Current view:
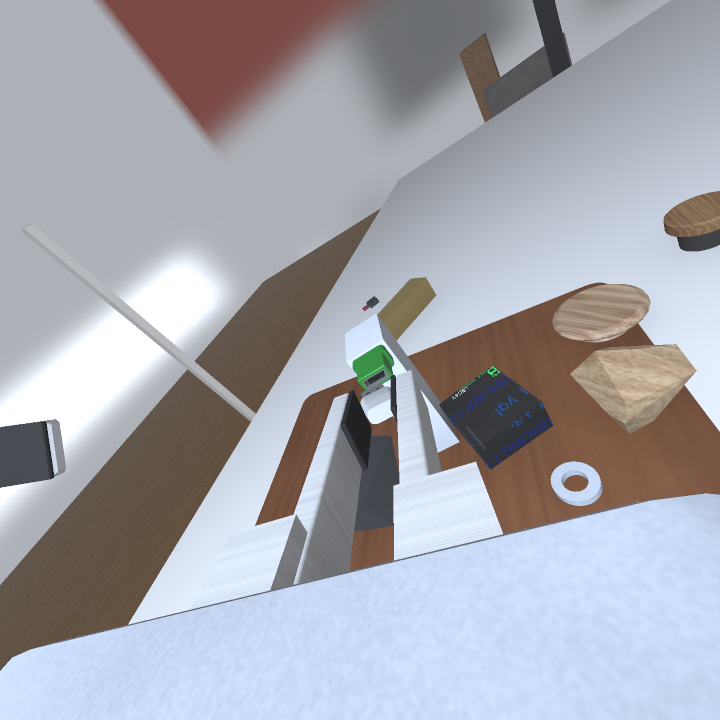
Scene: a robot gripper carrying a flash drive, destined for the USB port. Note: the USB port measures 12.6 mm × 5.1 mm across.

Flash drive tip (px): (372, 391)
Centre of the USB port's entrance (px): (375, 379)
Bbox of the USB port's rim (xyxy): [363, 370, 388, 388]
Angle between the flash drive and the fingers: 15 degrees
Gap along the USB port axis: 7.4 mm
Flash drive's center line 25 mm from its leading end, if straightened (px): (378, 425)
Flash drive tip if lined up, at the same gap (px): (377, 387)
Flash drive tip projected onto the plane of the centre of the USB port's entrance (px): (371, 383)

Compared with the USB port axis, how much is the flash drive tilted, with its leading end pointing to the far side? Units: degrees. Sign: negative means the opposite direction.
20

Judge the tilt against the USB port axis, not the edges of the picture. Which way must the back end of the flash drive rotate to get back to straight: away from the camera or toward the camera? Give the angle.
Away from the camera, 20°

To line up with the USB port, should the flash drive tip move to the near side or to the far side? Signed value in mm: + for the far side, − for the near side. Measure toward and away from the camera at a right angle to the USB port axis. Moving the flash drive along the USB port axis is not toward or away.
-2.0

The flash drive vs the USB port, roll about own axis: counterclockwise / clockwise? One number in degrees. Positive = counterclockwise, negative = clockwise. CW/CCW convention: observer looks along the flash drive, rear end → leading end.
-11

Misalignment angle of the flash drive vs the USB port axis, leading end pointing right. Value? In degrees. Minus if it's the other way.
-8
